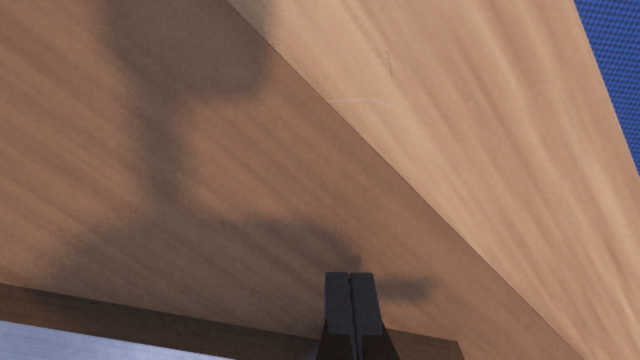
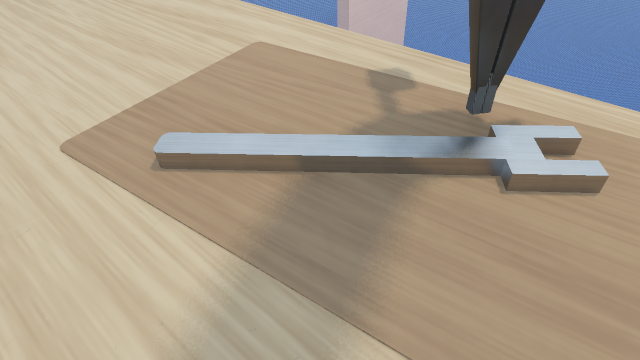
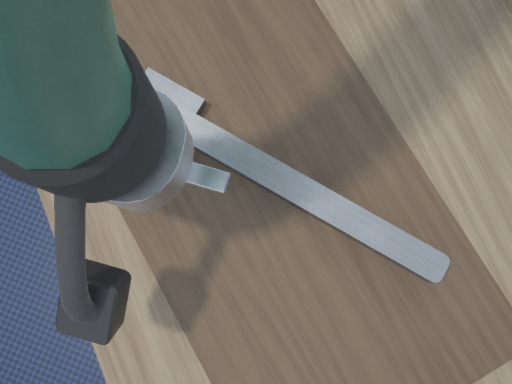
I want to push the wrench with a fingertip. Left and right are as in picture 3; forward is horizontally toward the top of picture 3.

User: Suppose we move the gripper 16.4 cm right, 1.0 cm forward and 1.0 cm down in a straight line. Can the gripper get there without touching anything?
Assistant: No
